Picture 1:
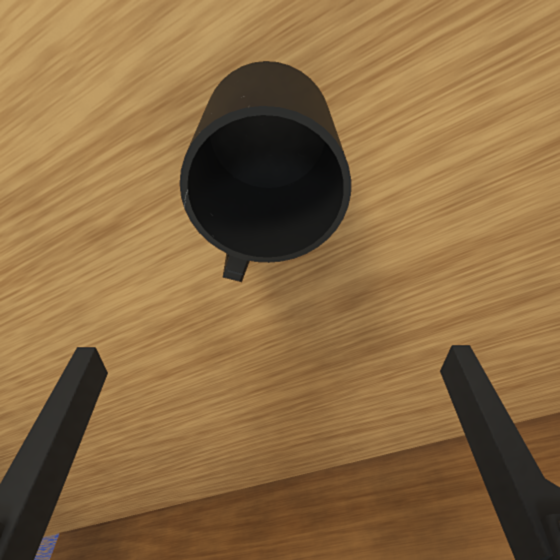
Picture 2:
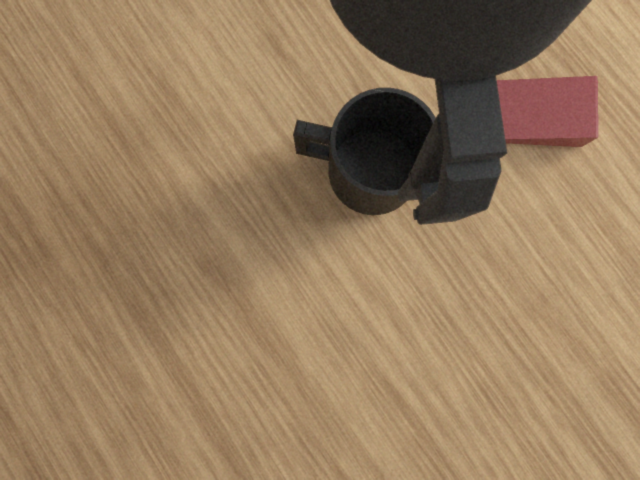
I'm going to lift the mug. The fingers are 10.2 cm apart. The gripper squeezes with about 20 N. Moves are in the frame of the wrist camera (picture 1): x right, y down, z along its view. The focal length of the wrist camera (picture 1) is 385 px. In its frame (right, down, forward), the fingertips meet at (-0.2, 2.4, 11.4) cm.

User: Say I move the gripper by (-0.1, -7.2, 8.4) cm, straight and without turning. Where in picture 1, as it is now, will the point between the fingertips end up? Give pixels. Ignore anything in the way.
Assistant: (274, 187)

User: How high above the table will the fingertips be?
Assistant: 6.1 cm

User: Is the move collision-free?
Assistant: Yes.
